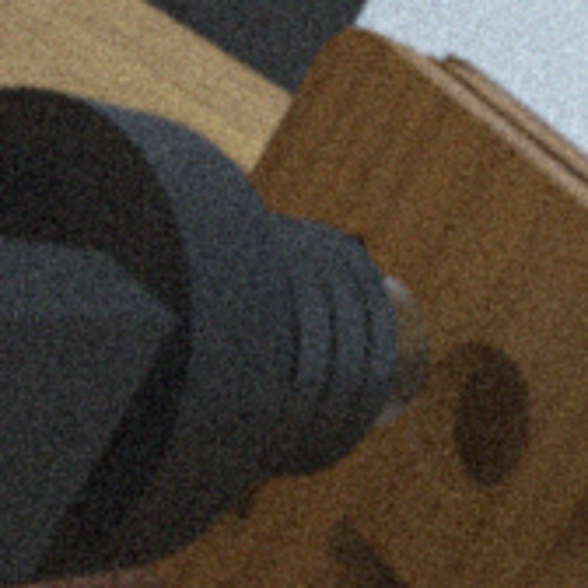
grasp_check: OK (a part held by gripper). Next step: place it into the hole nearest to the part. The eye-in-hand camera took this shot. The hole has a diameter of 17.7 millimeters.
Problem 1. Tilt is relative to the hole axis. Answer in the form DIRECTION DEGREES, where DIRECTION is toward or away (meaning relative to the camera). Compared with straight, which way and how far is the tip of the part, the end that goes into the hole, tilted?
away 7
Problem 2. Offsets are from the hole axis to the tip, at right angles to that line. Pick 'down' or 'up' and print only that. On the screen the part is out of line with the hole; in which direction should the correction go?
down
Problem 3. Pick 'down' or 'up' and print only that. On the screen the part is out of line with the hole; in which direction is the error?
up
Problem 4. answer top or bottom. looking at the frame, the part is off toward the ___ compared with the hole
top
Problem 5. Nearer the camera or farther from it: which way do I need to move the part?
Nearer the camera.
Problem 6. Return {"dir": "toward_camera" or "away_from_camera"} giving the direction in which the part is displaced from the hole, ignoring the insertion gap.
{"dir": "away_from_camera"}
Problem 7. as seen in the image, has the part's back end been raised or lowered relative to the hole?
it's been lowered.
